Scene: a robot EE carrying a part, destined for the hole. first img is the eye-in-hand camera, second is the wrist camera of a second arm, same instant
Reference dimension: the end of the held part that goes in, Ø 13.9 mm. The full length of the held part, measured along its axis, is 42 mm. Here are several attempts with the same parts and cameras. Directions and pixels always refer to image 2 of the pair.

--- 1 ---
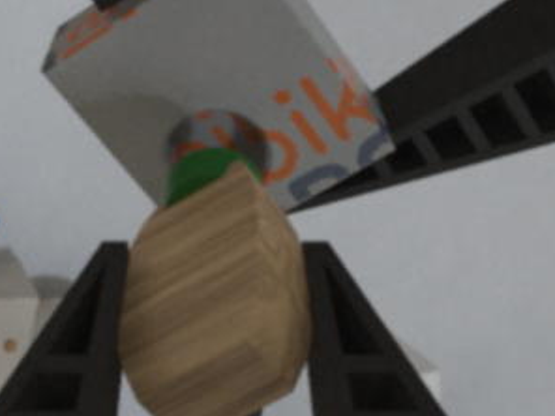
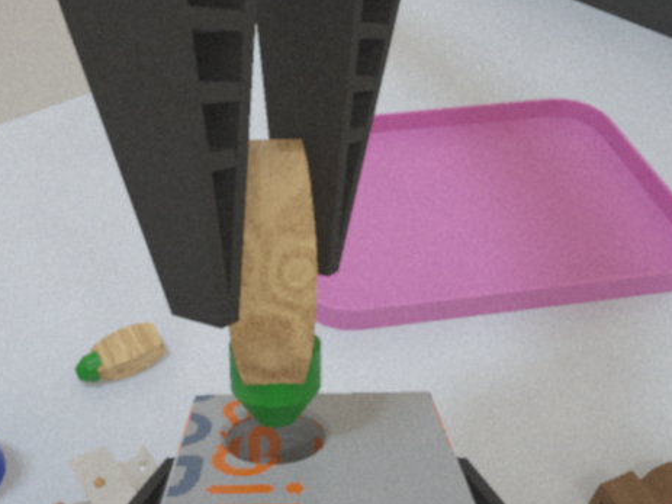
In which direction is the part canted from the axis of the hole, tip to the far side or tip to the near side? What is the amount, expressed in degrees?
0 degrees

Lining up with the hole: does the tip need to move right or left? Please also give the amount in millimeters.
left, 0.2 mm

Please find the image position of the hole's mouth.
(275, 432)

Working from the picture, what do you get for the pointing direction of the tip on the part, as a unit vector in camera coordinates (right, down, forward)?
[0.00, 0.97, 0.25]

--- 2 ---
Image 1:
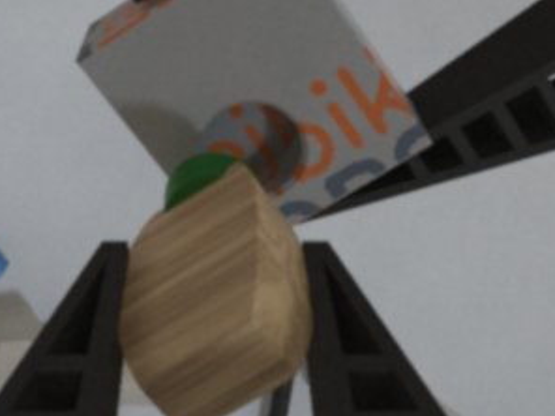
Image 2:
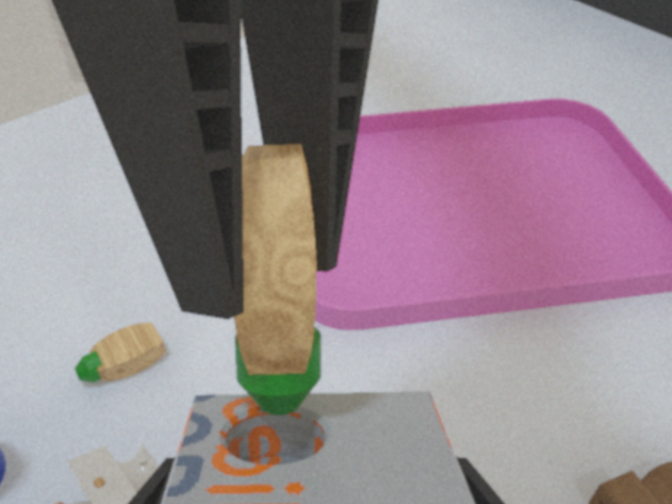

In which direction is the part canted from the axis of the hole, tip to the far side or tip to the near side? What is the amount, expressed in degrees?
far side, 1 degree

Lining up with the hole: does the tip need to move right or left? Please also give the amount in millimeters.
left, 0.8 mm

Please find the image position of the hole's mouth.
(275, 432)

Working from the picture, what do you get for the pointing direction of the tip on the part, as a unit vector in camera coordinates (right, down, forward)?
[0.01, 0.96, 0.27]

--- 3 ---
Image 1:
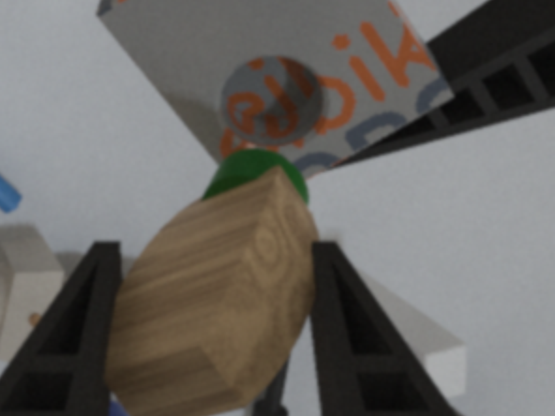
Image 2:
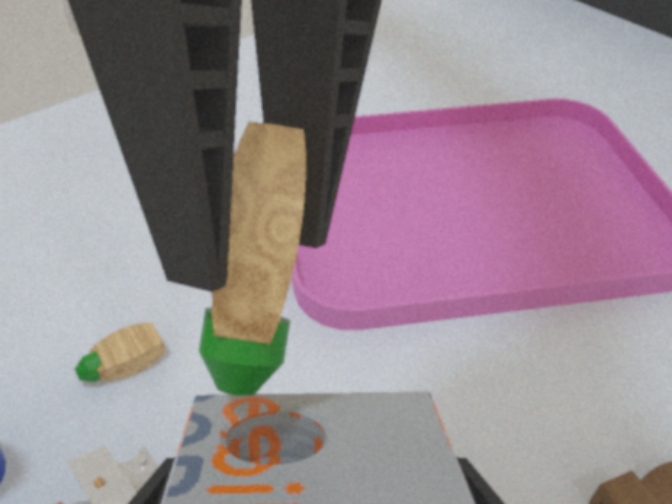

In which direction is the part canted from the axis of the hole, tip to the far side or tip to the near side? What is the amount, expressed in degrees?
near side, 15 degrees

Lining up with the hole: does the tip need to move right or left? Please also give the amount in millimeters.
right, 6.0 mm

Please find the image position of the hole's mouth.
(275, 432)

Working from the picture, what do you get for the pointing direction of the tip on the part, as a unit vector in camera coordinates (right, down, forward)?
[-0.15, 0.99, -0.02]

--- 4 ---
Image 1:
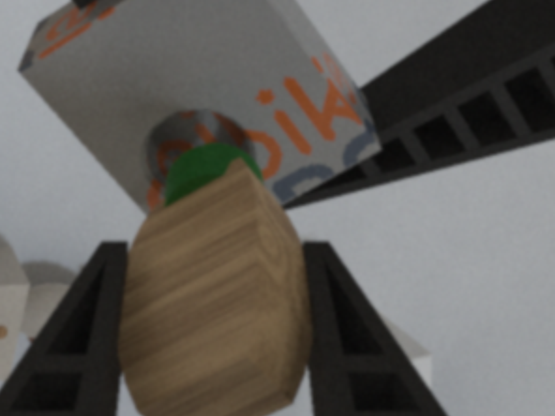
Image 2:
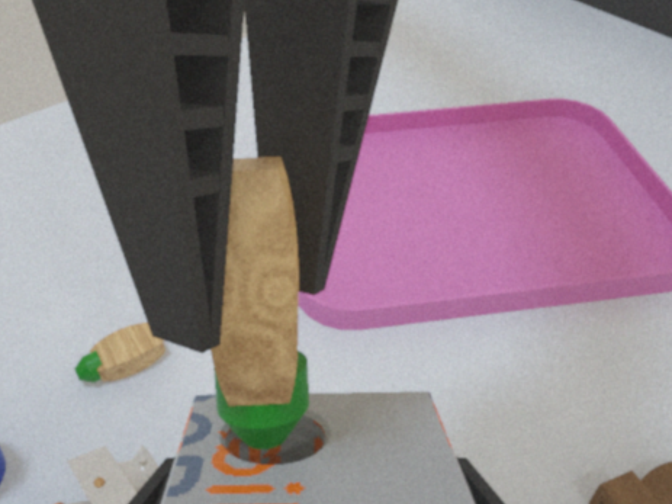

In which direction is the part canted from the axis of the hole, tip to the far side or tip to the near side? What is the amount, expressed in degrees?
near side, 1 degree

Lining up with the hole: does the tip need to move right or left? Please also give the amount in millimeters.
right, 1.6 mm

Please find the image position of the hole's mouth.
(275, 432)

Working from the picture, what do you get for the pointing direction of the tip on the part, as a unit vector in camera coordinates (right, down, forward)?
[0.04, 0.97, 0.23]

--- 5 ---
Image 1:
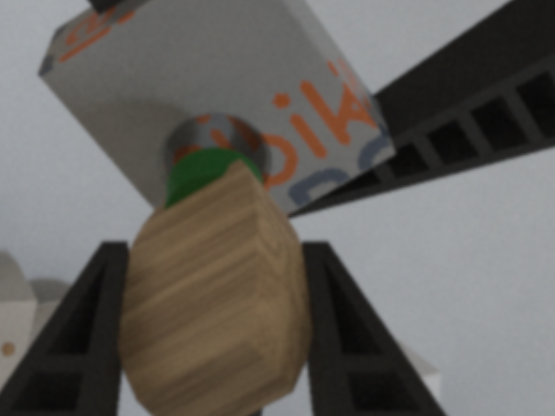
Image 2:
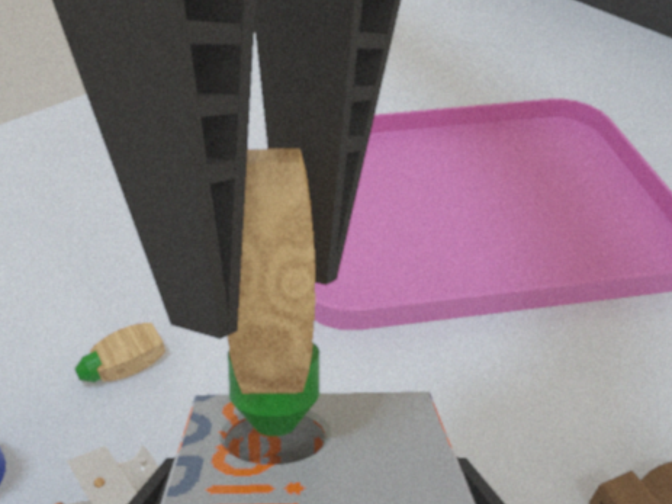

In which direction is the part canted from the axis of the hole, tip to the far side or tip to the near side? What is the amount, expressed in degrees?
0 degrees

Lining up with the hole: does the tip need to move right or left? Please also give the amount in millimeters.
0.0 mm

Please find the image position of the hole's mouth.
(275, 432)

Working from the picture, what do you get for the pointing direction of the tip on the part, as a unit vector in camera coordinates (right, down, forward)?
[0.00, 0.97, 0.25]

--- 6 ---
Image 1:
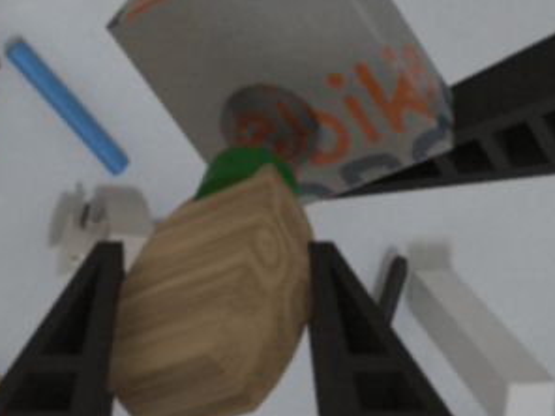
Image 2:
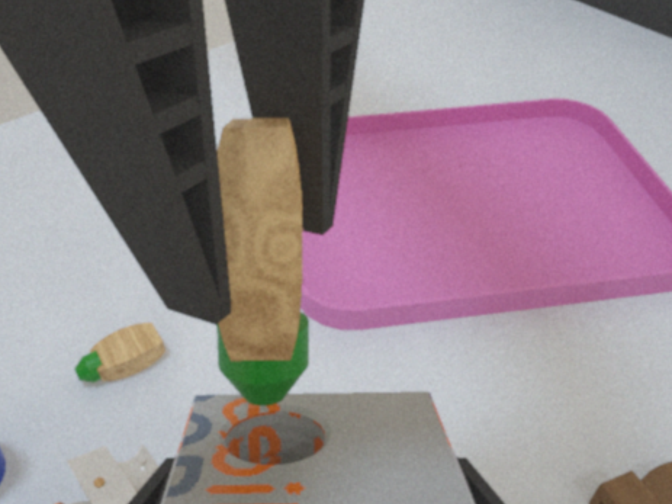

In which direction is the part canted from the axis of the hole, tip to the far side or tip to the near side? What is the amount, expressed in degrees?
0 degrees

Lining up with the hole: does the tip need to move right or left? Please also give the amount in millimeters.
right, 1.5 mm

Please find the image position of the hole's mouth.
(275, 432)

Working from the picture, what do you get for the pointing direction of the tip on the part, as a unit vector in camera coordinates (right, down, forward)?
[0.00, 0.97, 0.25]
